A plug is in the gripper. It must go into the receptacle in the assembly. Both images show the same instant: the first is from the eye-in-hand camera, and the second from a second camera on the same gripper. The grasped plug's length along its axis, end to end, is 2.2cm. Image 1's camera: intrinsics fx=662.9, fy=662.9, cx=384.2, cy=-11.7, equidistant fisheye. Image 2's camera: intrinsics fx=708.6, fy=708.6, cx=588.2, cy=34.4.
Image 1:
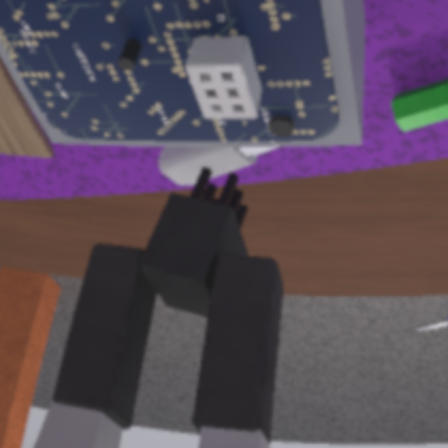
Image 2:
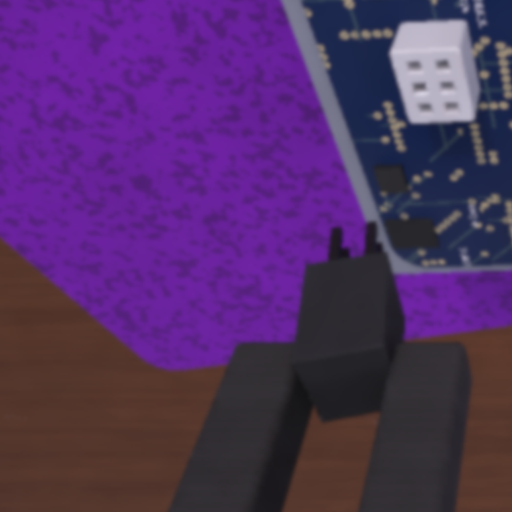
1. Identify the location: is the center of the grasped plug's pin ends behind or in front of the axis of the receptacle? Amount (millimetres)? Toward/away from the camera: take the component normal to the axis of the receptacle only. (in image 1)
in front, 9.1 mm
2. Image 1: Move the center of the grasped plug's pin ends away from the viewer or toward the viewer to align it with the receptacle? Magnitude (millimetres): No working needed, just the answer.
away, 9.1 mm
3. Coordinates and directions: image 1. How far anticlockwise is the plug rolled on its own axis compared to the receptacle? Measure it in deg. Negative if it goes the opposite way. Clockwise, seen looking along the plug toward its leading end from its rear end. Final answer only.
-3
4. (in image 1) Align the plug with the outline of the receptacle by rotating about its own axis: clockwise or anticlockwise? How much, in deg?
anticlockwise, 3°
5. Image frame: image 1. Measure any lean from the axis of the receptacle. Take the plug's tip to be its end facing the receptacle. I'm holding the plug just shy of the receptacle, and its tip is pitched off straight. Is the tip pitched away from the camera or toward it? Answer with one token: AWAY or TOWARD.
TOWARD
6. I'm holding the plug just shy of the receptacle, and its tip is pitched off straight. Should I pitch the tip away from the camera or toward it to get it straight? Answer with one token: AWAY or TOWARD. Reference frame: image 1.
AWAY
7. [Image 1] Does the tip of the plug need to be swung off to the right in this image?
No.
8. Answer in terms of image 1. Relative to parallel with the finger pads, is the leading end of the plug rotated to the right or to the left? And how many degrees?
right, 11°
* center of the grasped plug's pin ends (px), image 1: (226, 188)
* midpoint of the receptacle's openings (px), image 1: (221, 93)
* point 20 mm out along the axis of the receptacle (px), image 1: (205, 168)
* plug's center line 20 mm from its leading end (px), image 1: (186, 284)
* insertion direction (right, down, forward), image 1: [0.00, -0.63, 0.77]
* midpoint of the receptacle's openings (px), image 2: (433, 88)
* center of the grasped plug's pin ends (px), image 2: (361, 248)
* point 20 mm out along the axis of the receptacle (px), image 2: (411, 170)
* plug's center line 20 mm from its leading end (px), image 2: (352, 370)
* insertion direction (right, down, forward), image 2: [0.00, -0.60, 0.80]
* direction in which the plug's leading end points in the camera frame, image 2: [-0.19, -0.59, 0.79]
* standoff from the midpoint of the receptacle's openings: 29.4 mm
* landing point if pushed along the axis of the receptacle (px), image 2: (401, 117)
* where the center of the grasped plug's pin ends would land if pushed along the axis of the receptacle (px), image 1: (248, 70)
